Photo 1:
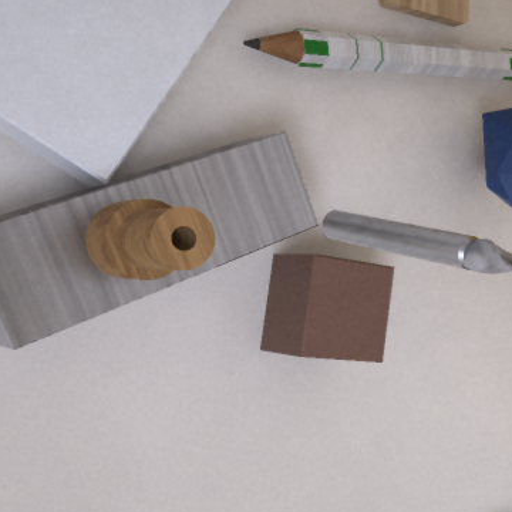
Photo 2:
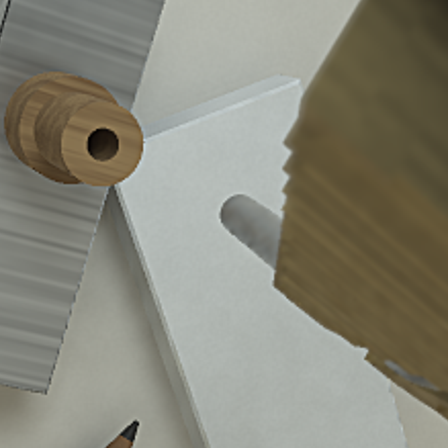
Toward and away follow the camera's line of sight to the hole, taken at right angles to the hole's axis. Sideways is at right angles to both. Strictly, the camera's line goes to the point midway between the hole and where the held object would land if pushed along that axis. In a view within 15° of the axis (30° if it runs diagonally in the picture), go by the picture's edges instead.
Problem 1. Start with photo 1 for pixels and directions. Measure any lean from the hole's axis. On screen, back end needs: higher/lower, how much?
Higher, 8.7°
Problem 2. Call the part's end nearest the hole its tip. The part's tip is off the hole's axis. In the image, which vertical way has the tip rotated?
Up
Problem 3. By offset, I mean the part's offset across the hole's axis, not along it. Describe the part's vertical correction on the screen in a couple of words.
Move it down
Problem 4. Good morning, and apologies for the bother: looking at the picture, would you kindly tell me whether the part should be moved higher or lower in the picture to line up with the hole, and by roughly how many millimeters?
Lower, by 1 mm
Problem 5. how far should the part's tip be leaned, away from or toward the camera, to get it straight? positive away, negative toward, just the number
+4.5°
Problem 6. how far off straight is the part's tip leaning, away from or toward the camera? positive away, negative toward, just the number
-4.5°
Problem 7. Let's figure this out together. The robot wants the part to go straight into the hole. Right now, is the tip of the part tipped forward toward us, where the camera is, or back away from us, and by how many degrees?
Forward toward us, 4.5 degrees.
